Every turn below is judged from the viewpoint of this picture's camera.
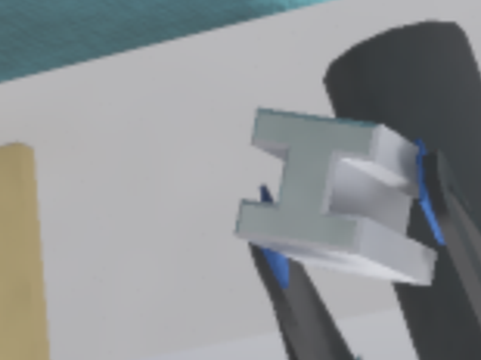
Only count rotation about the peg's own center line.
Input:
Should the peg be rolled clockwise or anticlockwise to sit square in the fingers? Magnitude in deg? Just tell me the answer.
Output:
anticlockwise, 24 degrees
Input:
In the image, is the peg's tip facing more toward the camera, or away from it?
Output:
toward
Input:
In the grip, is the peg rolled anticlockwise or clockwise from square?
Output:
clockwise
